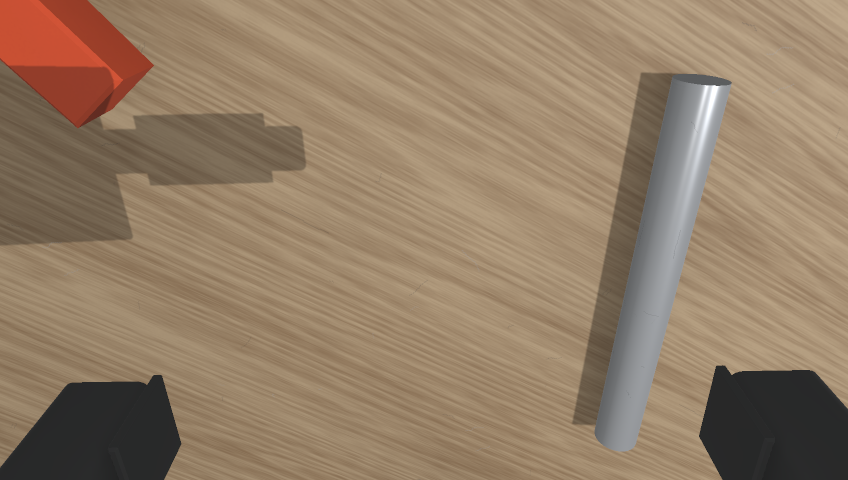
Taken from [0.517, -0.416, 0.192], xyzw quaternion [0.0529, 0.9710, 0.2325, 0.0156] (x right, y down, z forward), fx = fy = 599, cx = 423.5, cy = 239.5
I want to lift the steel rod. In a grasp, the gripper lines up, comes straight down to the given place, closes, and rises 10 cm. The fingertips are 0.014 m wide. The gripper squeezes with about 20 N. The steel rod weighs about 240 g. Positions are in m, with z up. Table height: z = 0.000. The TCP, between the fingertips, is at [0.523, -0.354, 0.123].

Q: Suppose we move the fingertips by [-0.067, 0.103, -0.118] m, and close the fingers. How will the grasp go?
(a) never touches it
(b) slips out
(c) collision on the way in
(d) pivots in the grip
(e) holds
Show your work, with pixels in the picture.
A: Open fingertips: [527, 383] and [729, 379]
Their height above the table: 0.005 m
Way in: clear.
The fingers overlap it by 0.012 m from their tips.
Width at the pads: 0.016 m
Once gripped, the pads press on it head-on.
Weight: about 240 g
Center of mass: [651, 285], 0.047 m horizontally from the middle of where it's gripped
The pads can hold that.
Answer: e

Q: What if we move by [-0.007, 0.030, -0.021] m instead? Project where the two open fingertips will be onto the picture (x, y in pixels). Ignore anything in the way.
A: [290, 446] and [683, 440]
